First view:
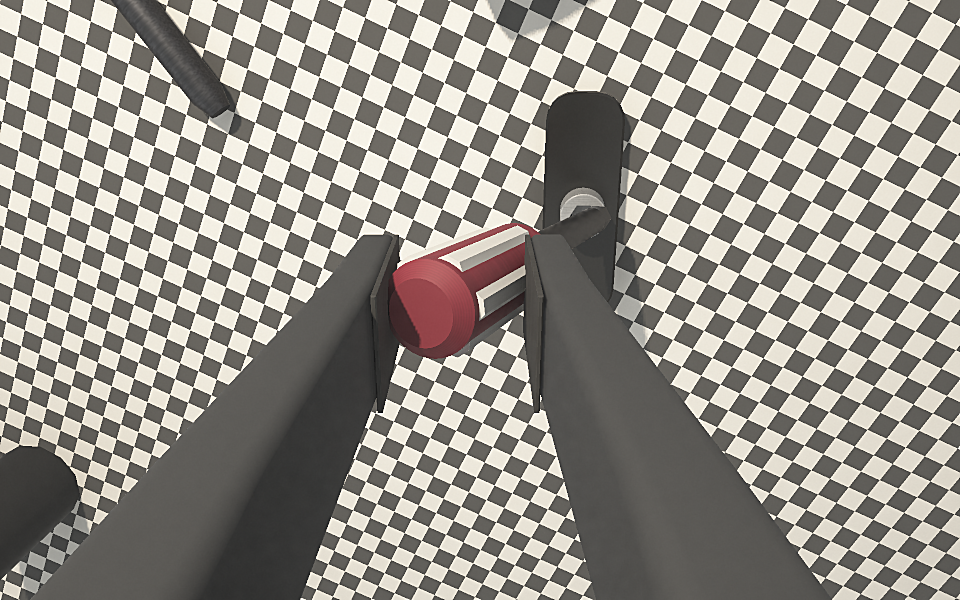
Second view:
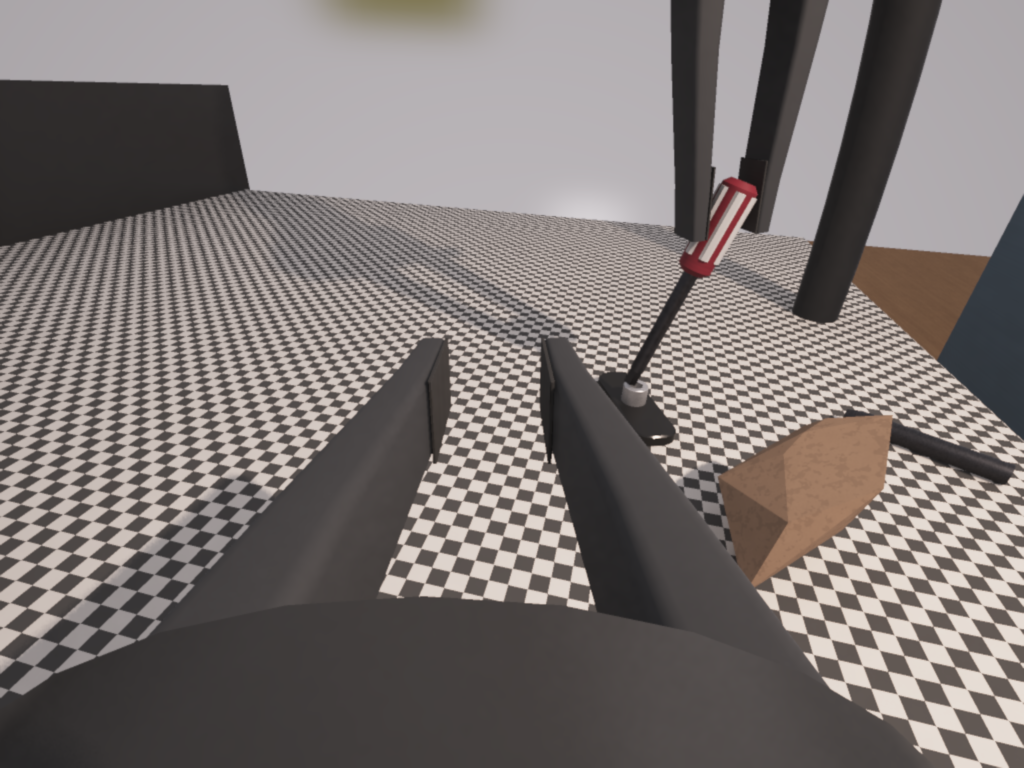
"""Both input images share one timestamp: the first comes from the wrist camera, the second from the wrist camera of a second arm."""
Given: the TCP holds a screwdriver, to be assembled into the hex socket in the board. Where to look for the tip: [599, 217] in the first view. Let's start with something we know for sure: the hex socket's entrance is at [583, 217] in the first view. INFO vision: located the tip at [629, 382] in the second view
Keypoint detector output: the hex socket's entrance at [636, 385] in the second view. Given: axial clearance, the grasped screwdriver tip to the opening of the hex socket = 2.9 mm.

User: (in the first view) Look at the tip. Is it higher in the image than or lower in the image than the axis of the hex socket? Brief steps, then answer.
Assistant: Tip at [599, 217], hex socket at [583, 217]
Gap along the axis ≈ 2.9 mm
Pushed straight in, it lands at [598, 215]
Its miss has a component of 2.1 px up in the image
Scale that way ≈ 2.81 px/mm
Offset = 2.1 / 2.81 = 0.7 mm
=> Higher

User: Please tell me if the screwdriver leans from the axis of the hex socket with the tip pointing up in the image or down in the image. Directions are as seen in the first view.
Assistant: Down

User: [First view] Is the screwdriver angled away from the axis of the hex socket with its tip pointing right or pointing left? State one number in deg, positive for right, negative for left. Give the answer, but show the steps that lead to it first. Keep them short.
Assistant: Tip at [599, 217]
50 mm back along its center line: [554, 241]
If it were straight, that would be at [606, 258]
The difference has a component of 52.3 px left
At about 3.59 px/mm, that's 52.3 / 3.59 = 14.6 mm
Its rear end leans asin(14.6 / 50) = 17° that way, so its tip points right
=> 17
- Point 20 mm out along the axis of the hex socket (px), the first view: [584, 231]
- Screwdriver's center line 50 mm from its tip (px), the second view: [667, 315]
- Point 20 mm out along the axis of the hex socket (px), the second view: [641, 358]
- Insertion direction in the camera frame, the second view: [-0.03, 0.86, 0.50]
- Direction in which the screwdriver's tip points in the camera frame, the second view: [-0.33, 0.80, 0.50]
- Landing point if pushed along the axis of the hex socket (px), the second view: [628, 386]
